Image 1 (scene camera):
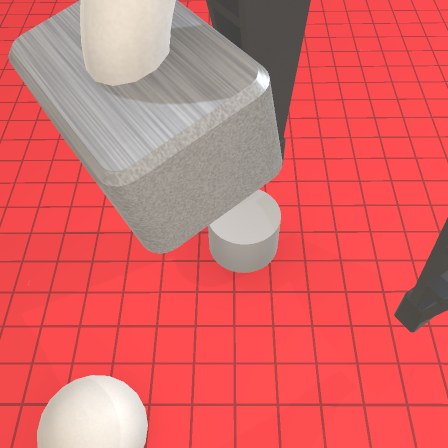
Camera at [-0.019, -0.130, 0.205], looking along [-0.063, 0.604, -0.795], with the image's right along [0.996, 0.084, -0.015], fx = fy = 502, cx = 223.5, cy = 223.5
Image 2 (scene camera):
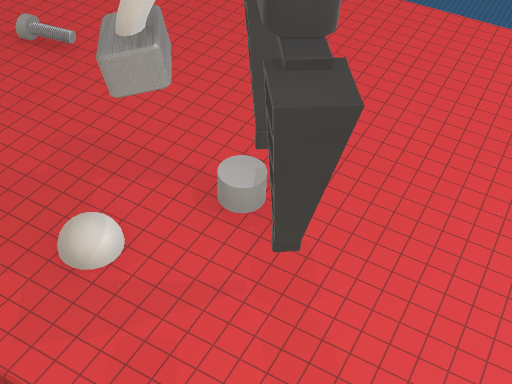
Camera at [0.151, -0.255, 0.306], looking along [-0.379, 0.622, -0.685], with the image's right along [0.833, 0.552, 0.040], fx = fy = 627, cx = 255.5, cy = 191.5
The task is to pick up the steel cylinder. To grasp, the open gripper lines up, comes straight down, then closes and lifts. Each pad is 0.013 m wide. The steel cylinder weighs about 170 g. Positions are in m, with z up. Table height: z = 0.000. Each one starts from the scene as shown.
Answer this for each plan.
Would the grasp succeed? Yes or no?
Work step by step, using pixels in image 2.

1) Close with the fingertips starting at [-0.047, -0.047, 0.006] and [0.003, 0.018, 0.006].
Open fingertips: [160, 228] and [277, 203]
Their height above the table: 0.006 m
Way in: clear.
The fingers overlap it by 0.018 m from their tips.
They only catch its edge, so the first finger pushes it aside.
Answer: No

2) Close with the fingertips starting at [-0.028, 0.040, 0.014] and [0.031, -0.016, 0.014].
Open fingertips: [258, 159] and [287, 243]
Their height above the table: 0.014 m
Way in: clear.
The fingers overlap it by 0.010 m from their tips.
They only catch its edge, so the first finger pushes it aside.
Answer: No

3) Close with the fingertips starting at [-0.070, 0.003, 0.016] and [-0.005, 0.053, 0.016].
Open fingertips: [180, 162] and [295, 160]
Their height above the table: 0.016 m
Way in: clear.
The fingers overlap it by 0.008 m from their tips.
They meet a corner or a slope.
That's too steep for friction to hold.
Answer: No
